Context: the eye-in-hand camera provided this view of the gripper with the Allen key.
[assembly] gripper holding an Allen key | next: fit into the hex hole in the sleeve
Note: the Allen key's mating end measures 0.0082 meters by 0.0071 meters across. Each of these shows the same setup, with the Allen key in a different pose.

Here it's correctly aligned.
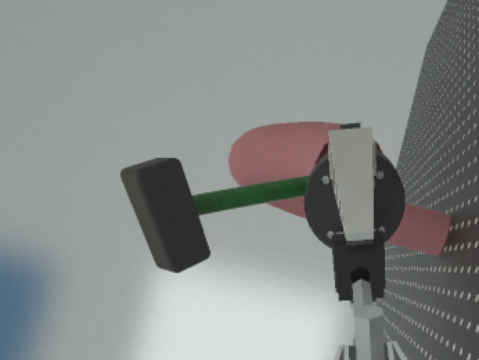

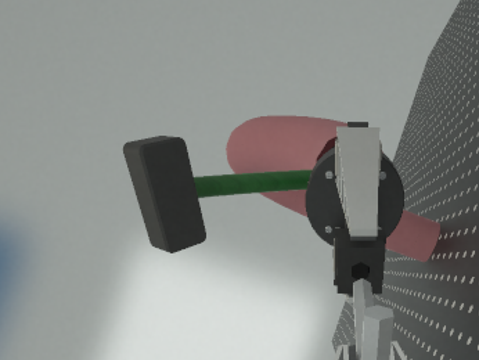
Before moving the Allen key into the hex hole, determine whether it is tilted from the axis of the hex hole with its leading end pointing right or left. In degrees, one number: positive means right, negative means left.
0
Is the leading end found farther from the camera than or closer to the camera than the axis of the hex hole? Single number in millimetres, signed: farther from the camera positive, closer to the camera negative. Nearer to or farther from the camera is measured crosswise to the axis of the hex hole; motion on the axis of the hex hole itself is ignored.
-0.2
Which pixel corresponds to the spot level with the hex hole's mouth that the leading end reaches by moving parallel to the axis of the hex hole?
(360, 271)
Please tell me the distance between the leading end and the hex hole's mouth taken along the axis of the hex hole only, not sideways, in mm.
17.2 mm

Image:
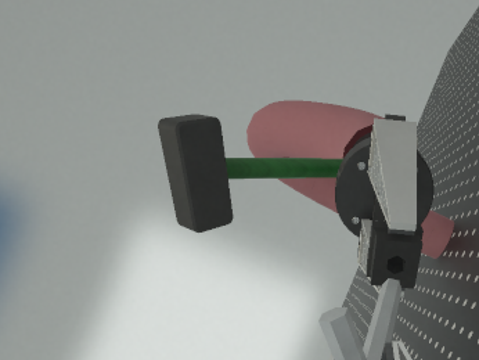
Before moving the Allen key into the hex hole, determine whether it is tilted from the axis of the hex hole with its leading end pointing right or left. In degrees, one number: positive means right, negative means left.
+9
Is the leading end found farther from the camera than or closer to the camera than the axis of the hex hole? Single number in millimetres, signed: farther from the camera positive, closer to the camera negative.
-0.8
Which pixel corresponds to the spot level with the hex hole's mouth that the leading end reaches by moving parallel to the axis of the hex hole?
(388, 264)
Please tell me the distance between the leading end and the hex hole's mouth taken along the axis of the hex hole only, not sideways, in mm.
23.3 mm

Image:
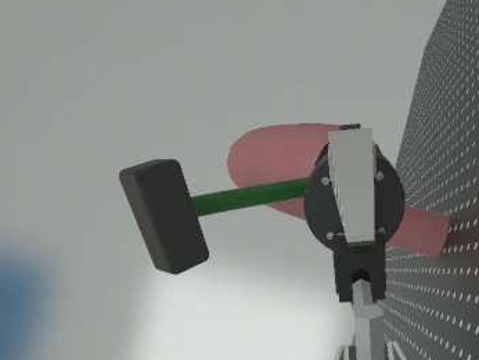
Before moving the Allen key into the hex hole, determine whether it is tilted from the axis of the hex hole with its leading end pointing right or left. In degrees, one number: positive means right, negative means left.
0
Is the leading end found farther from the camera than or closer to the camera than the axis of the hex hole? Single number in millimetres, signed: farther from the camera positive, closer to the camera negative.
+0.1
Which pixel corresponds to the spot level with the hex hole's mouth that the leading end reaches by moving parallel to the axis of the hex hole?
(360, 278)
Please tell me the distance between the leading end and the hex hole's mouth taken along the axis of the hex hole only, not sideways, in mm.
9.9 mm

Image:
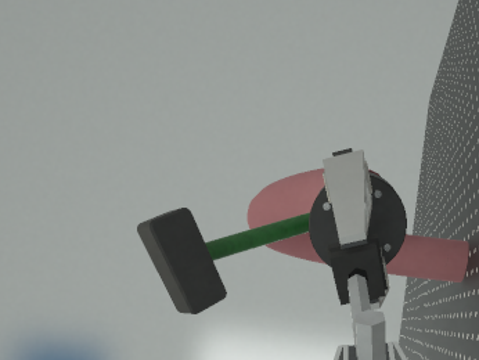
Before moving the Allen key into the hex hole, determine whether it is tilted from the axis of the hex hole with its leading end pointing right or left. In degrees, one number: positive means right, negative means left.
-3
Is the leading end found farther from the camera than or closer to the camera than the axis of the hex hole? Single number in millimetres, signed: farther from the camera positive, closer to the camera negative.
-1.6
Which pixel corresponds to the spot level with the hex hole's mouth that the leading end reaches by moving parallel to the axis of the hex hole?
(356, 274)
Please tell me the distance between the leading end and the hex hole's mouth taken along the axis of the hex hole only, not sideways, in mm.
13.1 mm

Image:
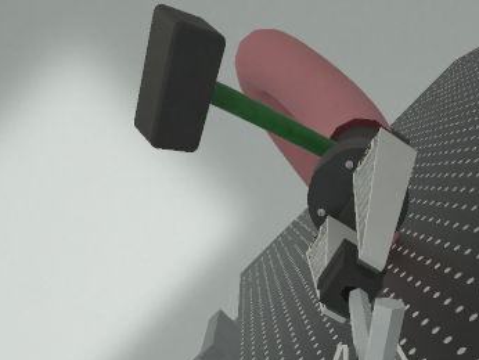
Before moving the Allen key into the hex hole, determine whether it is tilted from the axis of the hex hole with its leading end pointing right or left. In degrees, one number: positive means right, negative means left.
-4
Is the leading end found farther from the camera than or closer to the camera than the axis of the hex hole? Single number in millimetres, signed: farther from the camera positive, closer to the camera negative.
-5.2
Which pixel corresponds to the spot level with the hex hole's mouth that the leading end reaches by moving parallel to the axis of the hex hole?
(358, 284)
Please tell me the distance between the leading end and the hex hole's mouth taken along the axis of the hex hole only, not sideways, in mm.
11.1 mm

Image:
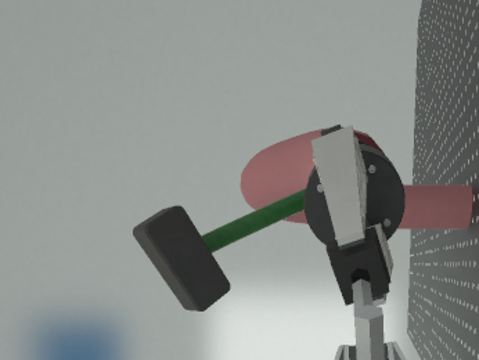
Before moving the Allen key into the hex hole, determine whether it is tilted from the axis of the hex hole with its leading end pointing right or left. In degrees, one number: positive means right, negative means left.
0
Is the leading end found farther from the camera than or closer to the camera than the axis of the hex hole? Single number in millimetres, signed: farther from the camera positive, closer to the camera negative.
+0.1
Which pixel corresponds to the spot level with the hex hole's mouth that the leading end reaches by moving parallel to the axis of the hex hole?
(360, 277)
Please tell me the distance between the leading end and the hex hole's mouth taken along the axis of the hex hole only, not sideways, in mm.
10.7 mm

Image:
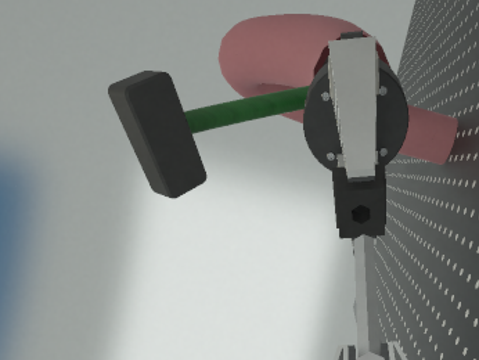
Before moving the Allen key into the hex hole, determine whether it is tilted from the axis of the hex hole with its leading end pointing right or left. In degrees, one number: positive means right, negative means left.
+1
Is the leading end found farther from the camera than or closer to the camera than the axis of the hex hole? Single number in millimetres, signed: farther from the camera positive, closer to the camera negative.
-4.1
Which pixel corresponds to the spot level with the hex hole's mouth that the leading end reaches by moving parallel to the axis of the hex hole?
(361, 205)
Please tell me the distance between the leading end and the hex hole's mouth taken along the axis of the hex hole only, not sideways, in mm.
30.7 mm
